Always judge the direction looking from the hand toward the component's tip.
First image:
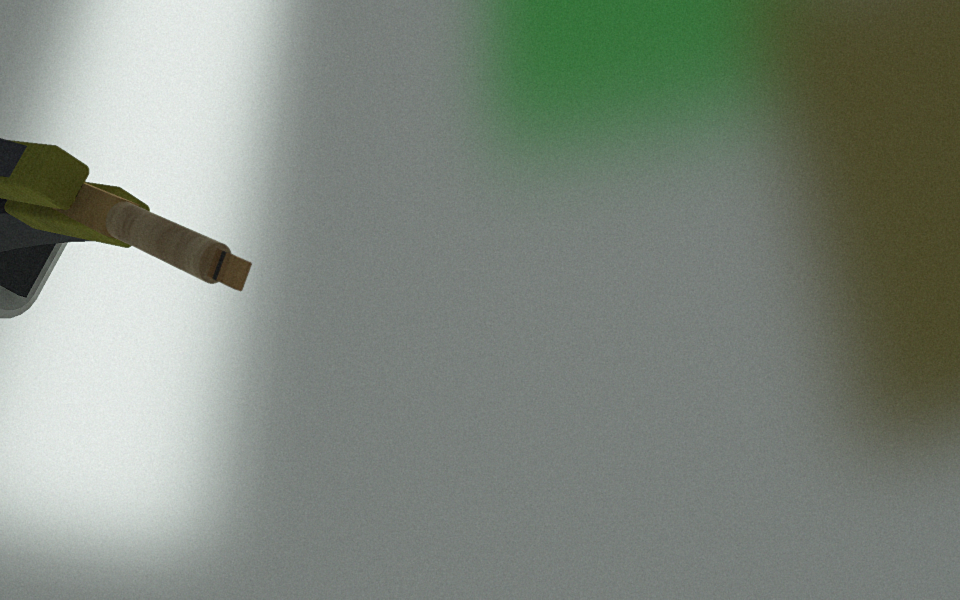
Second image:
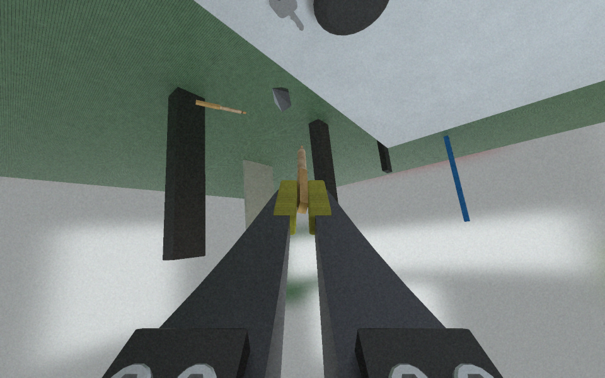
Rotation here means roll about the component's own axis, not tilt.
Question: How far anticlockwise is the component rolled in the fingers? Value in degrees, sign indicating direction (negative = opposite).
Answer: -13
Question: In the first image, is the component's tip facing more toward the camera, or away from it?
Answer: Toward
